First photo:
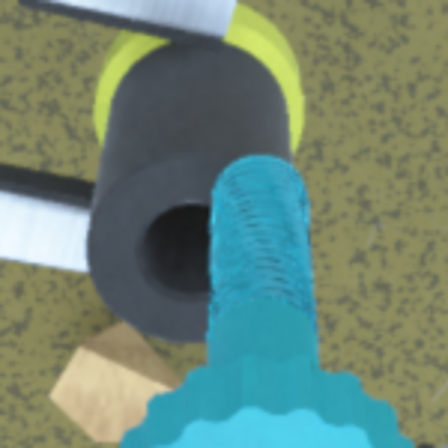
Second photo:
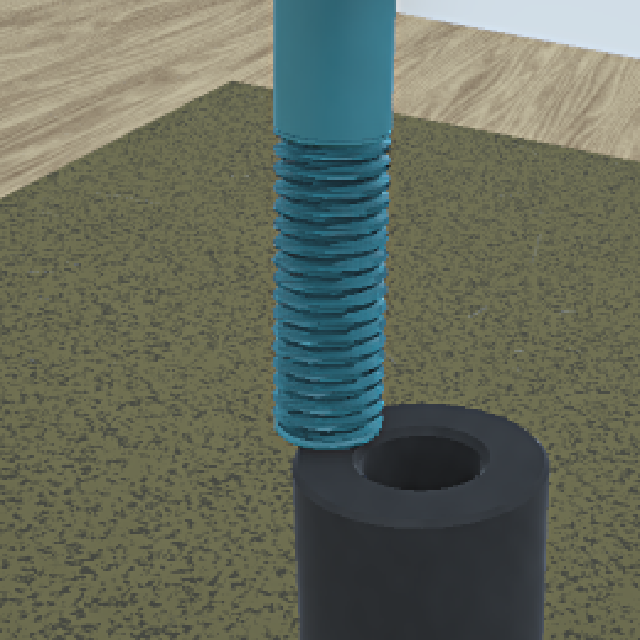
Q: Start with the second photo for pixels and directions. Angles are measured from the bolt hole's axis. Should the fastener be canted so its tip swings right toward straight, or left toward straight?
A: Right
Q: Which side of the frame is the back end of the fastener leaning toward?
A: Right
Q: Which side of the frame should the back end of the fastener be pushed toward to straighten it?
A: Left
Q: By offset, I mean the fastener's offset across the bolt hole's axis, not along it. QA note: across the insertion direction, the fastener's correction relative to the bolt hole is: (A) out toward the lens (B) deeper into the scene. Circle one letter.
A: A
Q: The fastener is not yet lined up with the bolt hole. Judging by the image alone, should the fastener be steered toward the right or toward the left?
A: Toward the right
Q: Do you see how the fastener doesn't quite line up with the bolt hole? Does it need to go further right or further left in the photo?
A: It needs to go further right.
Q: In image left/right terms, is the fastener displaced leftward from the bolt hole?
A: Yes
